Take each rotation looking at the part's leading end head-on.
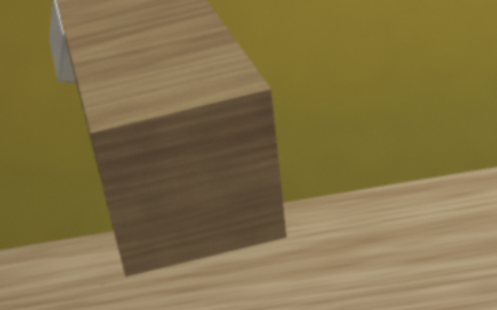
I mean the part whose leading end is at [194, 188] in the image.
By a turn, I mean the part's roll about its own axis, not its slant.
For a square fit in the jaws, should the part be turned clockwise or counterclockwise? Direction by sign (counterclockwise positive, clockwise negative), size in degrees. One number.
-19
